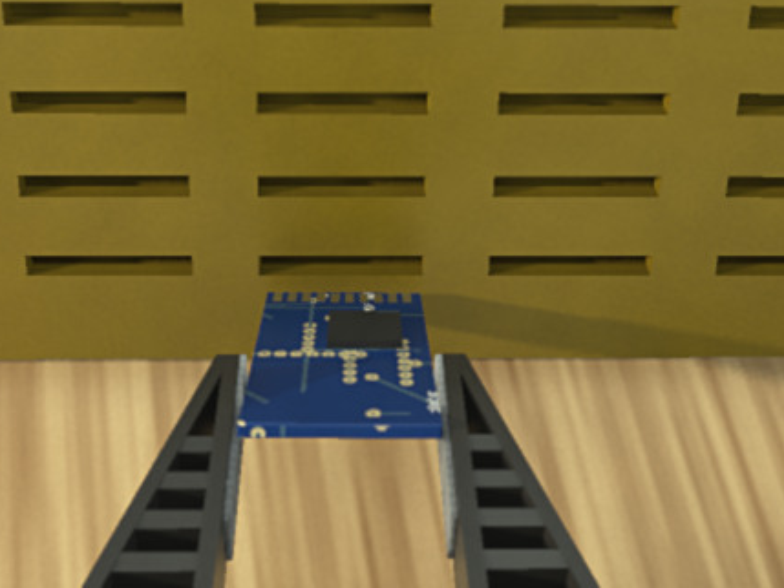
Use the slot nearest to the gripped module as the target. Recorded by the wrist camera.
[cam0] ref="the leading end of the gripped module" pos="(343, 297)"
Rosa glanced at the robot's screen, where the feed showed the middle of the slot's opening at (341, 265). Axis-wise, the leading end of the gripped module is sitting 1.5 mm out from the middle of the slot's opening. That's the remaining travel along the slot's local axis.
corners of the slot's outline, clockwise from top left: (258, 255), (423, 255), (423, 275), (258, 275)
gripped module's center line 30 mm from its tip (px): (341, 390)
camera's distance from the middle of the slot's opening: 16.5 cm
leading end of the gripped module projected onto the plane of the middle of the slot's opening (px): (343, 290)
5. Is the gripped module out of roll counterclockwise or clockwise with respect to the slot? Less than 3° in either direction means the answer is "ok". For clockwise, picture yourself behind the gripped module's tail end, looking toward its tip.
ok
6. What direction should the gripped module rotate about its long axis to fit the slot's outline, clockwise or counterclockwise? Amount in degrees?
0°
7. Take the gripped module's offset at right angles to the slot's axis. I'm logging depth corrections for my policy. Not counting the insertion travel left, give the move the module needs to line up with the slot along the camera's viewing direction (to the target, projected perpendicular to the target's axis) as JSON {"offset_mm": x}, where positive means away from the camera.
{"offset_mm": -4}
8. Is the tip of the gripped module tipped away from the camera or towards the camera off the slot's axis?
away
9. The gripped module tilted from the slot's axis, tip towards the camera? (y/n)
no
